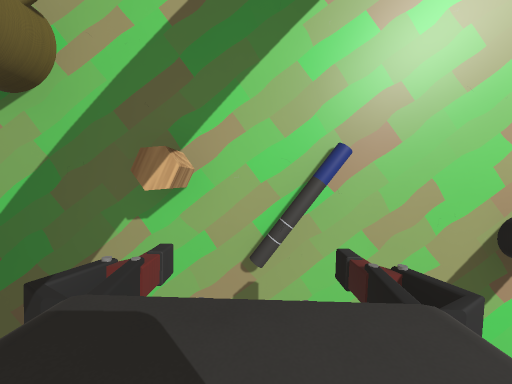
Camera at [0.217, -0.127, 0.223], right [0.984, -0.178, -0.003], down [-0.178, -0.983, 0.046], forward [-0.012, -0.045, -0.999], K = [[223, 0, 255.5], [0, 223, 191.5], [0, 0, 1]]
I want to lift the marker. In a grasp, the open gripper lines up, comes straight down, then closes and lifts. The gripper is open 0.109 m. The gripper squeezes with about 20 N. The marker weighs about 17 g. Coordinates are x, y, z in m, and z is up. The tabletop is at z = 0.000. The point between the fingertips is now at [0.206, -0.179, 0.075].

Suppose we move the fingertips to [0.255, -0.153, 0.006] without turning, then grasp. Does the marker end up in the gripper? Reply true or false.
true

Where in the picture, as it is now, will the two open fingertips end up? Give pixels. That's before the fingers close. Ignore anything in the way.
[244, 199] and [355, 203]

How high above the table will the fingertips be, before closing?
0.006 m

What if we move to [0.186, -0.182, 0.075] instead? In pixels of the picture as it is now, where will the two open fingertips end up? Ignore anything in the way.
[145, 267] and [307, 272]

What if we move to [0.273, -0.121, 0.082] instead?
[256, 155] and [429, 160]

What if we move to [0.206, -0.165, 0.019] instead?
[193, 223] and [311, 226]

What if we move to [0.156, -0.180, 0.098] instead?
[74, 289] and [264, 294]

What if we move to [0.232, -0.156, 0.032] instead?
[216, 209] and [343, 213]

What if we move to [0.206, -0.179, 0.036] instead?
[191, 242] and [319, 246]

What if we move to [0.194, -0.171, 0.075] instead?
[154, 250] and [316, 255]
